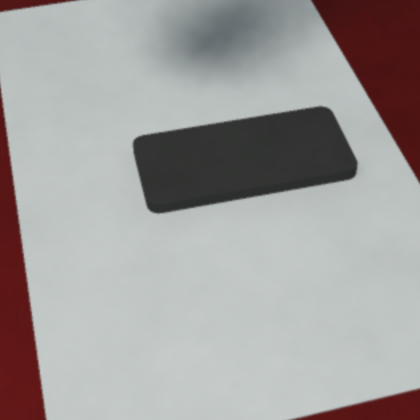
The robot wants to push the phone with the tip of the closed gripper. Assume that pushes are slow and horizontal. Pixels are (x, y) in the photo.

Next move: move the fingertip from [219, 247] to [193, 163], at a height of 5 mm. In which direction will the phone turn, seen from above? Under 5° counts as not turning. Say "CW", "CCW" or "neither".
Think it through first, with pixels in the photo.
In the photo, it goes mostly up.
The center of mass is at [243, 157].
The push's line passes left of the center of mass.
Pushing up, left of the center of mass, turns it clockwise.
Answer: CW
